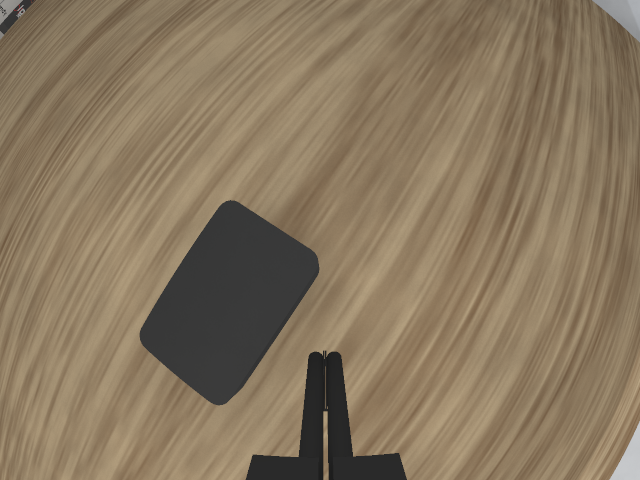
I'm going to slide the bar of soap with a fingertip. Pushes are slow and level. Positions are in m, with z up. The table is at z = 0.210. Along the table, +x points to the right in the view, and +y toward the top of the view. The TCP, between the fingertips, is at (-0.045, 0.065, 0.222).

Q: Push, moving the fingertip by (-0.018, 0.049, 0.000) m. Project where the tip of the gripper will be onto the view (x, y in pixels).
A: (287, 272)

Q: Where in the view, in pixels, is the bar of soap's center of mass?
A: (229, 303)

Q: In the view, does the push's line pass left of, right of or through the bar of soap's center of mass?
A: Right of it

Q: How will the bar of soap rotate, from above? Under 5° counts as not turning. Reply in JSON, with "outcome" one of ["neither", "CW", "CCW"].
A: {"outcome": "CCW"}

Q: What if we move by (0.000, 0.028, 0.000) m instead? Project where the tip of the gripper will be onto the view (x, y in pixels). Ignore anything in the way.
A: (325, 314)

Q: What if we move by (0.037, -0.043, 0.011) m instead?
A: (401, 452)
